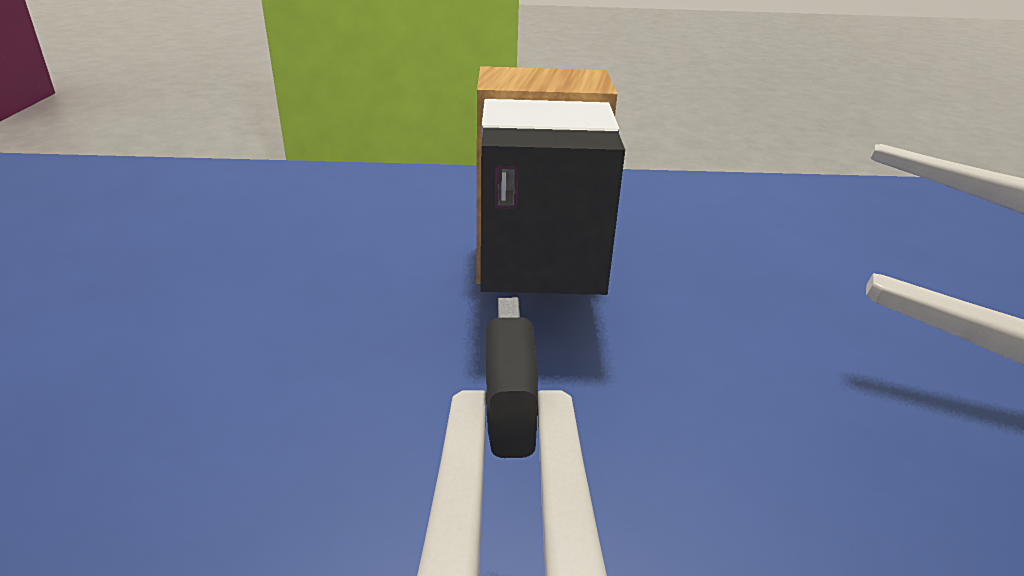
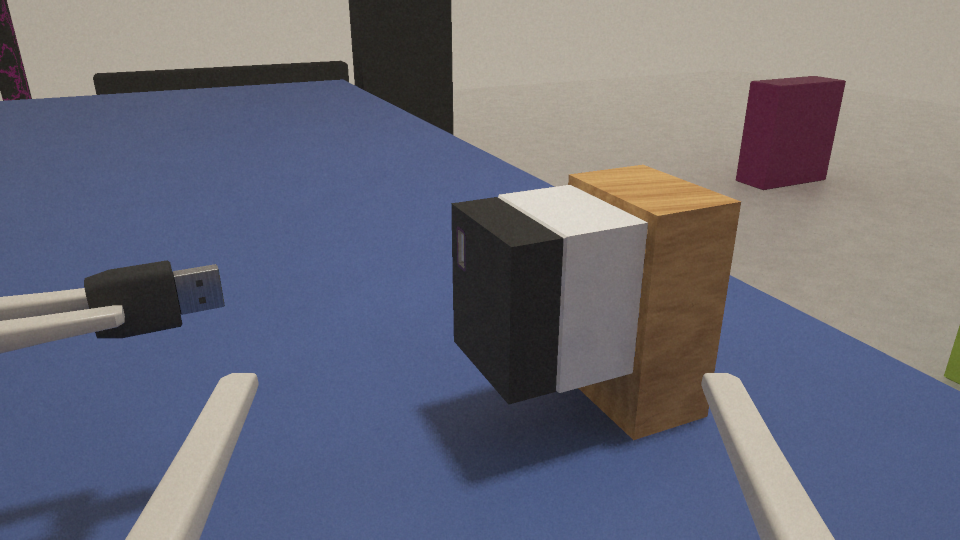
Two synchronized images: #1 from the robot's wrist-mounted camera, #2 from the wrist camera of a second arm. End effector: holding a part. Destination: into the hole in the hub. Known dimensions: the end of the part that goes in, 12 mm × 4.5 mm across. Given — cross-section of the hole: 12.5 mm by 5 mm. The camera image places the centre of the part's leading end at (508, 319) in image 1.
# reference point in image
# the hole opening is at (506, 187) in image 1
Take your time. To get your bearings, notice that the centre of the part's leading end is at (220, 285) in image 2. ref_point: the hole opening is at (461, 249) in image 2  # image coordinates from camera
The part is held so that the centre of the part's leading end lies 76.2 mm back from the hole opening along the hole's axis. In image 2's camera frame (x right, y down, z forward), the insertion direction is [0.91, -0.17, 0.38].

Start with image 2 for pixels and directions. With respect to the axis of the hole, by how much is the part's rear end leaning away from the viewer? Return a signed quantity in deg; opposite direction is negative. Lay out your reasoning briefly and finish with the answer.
If it were straight, the part would be seen about 88° from end-on
It's seen about 86° from end-on
Its rear end leans 88 - 86 = 2° toward the viewer, so its tip points away from the viewer
So: -2
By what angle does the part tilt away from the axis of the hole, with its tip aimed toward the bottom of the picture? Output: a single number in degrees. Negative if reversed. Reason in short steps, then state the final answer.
Tip at (220, 285)
30 mm back along its center line: (105, 306)
If it were straight, that would be at (105, 304)
The difference has a component of 1.3 px toward the bottom of the picture
At about 3.67 px/mm, that's 1.3 / 3.67 = 0.4 mm
Its rear end leans asin(0.4 / 30) = 1° that way, so its tip points toward the top of the picture
So: -1
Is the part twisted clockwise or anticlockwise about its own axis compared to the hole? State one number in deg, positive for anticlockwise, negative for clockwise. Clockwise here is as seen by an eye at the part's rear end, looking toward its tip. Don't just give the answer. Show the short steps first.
Across its tip, its midline runs from (217, 266) to (224, 304)
Matched to the hole, that would run from (217, 266) to (224, 303)
So it's rolled about 2° anticlockwise
So: +2
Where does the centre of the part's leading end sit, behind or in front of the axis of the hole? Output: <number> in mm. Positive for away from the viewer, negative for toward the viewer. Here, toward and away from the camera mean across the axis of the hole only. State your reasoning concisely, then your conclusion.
Image 2: tip at (220, 285), hole at (461, 249)
Image 1: tip at (508, 319), hole at (506, 187)
Let g be the gap along the axis, d the offset away from image 2's camera, and s the offset downward in image 2
s ≈ -1.3 mm
In image 2 it looks 70.5 mm out along the axis: 0.93 g + 0.36 d = 70.5
In image 1 it looks 0.9 mm across the axis (right is positive): -0.92 d + 0.39 s = 0.9
Solving: g = 76.4 mm, d = -1.5 mm
So: -1.5
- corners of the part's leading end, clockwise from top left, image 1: (497, 297), (518, 297), (518, 341), (498, 341)
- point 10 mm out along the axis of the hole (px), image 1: (506, 200)
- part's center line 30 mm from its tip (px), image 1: (512, 412)
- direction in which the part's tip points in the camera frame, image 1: [-0.03, -0.53, 0.85]
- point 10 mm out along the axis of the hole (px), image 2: (433, 253)
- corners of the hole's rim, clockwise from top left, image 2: (458, 229), (464, 233), (464, 268), (458, 263)
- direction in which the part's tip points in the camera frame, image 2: [0.89, -0.18, 0.41]
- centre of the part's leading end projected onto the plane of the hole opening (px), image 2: (462, 245)
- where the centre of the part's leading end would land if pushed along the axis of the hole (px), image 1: (509, 182)
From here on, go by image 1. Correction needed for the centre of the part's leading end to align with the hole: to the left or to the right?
left
